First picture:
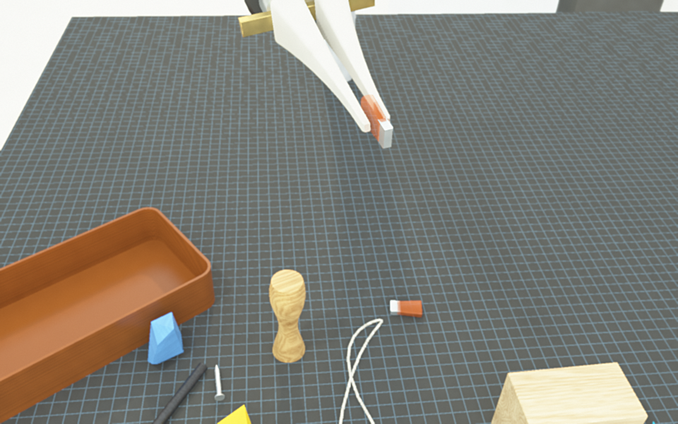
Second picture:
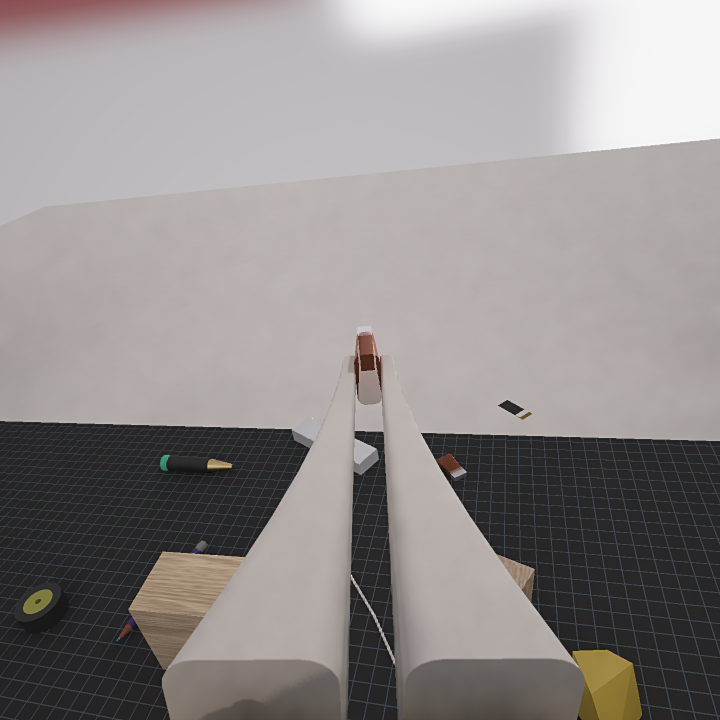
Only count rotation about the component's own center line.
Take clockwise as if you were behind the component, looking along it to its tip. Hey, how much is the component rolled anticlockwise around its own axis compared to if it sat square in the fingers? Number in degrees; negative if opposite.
+4
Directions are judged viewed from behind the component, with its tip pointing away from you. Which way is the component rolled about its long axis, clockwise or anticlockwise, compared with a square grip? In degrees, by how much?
anticlockwise, 4 degrees
